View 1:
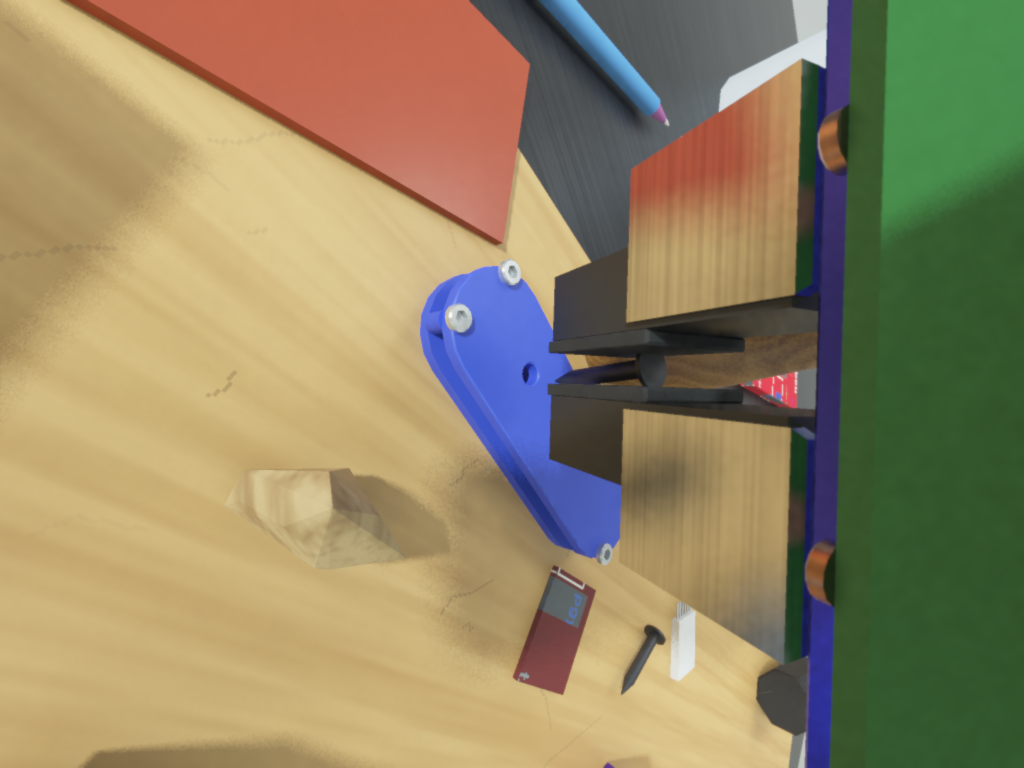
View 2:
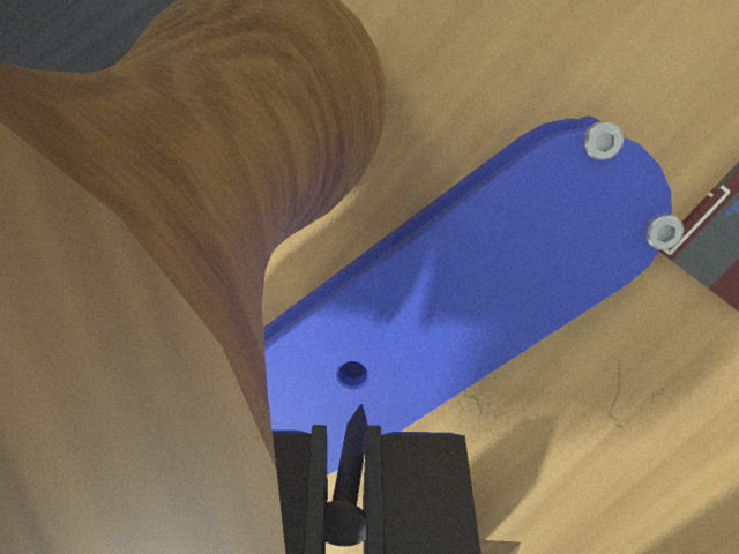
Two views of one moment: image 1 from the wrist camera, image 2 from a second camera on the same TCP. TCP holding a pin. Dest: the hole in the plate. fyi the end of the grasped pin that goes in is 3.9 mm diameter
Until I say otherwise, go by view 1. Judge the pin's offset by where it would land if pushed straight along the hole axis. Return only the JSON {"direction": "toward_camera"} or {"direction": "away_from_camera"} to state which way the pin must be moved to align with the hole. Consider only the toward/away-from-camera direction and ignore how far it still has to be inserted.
{"direction": "away_from_camera"}
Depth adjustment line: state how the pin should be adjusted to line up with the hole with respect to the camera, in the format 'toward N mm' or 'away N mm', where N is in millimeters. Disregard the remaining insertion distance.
away 1.0 mm
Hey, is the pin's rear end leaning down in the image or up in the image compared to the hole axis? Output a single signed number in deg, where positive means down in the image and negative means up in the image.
-5
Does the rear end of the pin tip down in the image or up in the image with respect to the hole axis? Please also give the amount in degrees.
5° up
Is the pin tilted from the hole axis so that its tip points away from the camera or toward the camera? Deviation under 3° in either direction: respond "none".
Away
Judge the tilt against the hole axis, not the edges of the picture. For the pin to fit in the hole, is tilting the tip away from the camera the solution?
No
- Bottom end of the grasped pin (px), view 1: (555, 381)
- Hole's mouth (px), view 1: (531, 374)
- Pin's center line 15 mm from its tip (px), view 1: (603, 374)
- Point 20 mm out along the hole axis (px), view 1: (596, 371)
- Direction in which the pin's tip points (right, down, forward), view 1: [-0.60, 0.10, 0.80]
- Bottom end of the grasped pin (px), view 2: (361, 405)
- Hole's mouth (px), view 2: (352, 375)
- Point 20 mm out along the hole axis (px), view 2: (347, 437)
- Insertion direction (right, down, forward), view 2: [0.02, -0.38, 0.92]
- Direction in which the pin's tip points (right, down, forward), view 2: [0.10, -0.49, 0.87]
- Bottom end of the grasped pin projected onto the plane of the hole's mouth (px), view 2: (362, 379)
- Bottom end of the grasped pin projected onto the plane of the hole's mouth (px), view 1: (528, 381)
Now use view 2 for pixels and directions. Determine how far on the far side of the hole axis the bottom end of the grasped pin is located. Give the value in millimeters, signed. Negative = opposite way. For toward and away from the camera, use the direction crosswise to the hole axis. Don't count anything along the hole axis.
0.8
